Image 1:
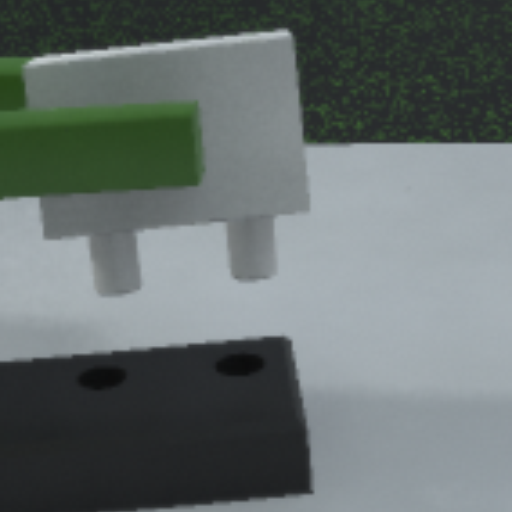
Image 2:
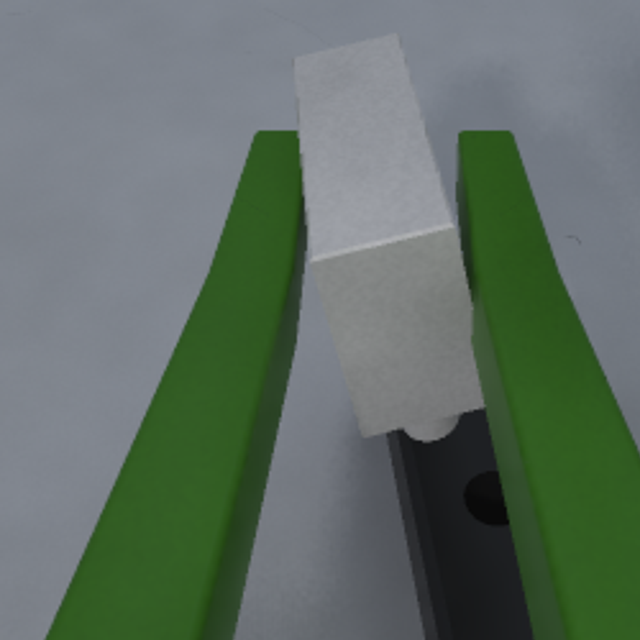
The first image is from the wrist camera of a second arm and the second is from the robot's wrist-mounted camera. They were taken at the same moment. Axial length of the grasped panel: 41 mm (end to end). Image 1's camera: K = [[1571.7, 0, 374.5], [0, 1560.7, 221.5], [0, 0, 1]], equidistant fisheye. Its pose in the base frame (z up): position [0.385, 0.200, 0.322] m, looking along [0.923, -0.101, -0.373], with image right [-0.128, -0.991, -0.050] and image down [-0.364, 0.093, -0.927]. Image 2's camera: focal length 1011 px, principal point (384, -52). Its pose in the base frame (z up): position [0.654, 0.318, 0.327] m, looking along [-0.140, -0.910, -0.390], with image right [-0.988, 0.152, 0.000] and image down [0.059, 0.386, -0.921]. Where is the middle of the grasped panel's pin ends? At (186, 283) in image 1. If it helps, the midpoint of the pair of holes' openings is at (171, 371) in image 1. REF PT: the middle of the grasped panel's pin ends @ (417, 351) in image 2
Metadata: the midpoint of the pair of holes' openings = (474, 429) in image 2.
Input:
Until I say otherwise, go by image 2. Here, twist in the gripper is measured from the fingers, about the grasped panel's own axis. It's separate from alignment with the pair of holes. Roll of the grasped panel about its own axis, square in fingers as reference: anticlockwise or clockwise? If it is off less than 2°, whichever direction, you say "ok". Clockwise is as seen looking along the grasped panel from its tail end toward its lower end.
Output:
Anticlockwise
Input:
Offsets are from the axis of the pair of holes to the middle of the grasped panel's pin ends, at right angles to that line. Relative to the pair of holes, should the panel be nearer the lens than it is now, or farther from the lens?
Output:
Nearer
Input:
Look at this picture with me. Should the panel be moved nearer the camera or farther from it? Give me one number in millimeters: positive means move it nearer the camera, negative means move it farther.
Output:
+2.1 mm
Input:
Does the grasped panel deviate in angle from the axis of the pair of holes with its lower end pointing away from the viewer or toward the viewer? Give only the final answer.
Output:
Away
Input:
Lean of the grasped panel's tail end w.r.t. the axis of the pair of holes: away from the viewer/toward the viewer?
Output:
Toward
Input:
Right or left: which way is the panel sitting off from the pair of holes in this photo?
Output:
left
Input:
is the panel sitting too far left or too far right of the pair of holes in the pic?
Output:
too far left
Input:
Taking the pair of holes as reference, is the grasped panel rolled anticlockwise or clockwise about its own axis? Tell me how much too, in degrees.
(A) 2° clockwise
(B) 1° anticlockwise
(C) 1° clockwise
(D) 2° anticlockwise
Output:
A
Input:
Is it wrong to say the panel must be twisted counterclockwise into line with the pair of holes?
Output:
No
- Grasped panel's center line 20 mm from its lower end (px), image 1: (173, 169)
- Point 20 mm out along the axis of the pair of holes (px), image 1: (158, 264)
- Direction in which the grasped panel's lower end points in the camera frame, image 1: [0.09, 0.98, 0.18]
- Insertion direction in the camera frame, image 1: [0.05, 0.93, 0.37]
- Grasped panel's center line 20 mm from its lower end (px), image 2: (391, 249)
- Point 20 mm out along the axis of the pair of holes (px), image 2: (479, 326)
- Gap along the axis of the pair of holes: 12.4 mm
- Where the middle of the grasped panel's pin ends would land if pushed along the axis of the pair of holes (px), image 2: (416, 414)
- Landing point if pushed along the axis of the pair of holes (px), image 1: (193, 348)
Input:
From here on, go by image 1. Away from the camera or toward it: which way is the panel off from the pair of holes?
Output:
away
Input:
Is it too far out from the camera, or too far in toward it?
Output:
Too far out from the camera, 8.1 mm.
